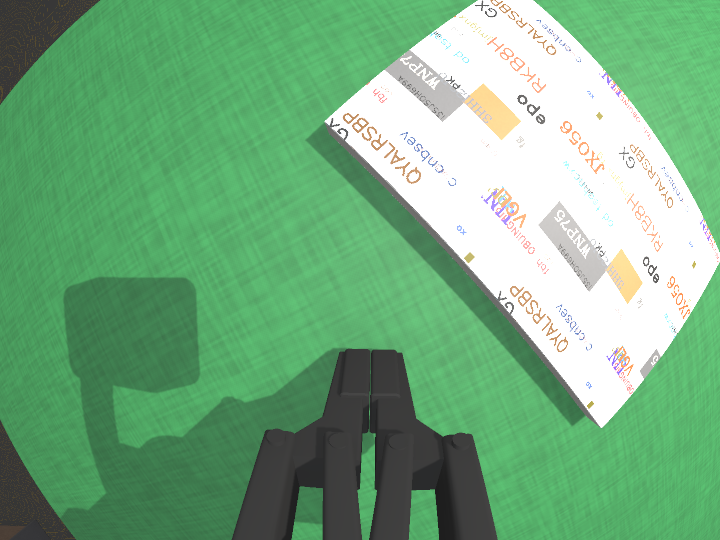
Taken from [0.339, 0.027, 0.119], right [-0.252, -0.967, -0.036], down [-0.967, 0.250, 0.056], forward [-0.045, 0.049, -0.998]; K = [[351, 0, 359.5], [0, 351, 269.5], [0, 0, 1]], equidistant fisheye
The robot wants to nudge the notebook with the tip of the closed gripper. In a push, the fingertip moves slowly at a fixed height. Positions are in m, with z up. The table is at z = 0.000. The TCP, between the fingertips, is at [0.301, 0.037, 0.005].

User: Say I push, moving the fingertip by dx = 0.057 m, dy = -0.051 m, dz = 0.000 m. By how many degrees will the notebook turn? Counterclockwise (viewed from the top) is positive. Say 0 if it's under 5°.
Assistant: -20

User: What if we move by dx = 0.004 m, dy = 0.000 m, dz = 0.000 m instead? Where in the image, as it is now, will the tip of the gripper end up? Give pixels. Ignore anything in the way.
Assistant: [367, 359]

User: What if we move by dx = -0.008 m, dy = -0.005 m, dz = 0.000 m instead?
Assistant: [389, 386]

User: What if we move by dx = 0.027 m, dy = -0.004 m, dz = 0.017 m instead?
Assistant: [360, 296]
